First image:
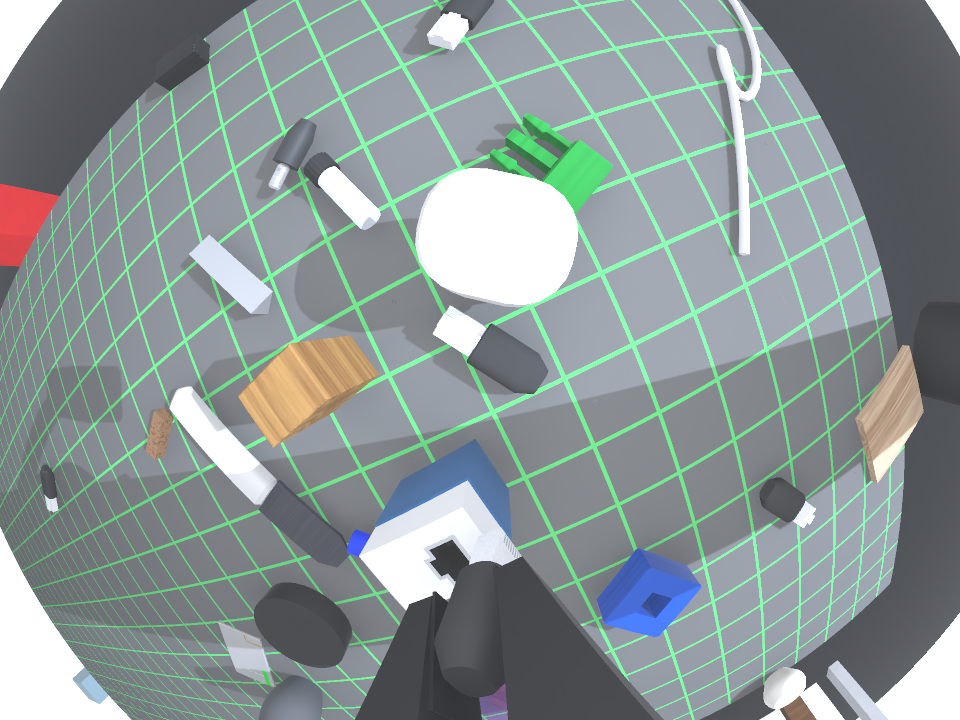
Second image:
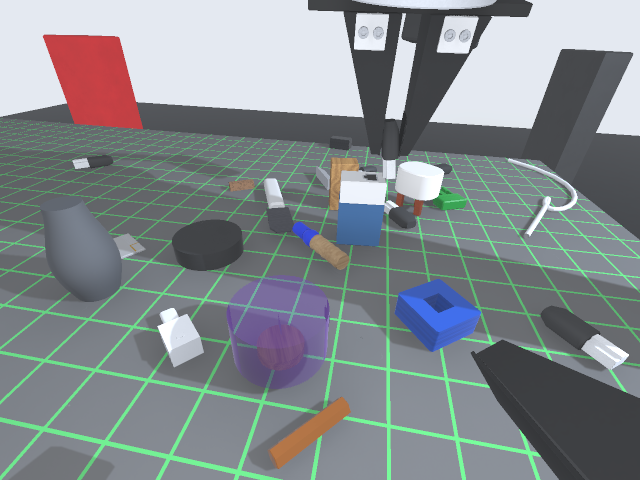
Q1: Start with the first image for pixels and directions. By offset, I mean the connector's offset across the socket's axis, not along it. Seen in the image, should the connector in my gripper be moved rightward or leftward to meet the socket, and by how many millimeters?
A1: Leftward, 11.8 mm
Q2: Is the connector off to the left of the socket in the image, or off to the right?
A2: It's off to the right.
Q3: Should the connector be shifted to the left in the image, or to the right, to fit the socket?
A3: It should be shifted to the left.
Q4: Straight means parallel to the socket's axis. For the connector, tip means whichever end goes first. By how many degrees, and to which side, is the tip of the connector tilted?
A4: 7° to the right
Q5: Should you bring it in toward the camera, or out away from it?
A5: Out away from it
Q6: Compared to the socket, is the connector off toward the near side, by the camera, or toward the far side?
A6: Toward the near side, 7.0 mm.
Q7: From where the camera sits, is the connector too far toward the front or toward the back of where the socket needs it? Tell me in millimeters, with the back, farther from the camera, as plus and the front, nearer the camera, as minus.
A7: -7.0 mm
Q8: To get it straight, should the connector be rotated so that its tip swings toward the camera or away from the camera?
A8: Away from the camera
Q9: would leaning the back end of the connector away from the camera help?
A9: no
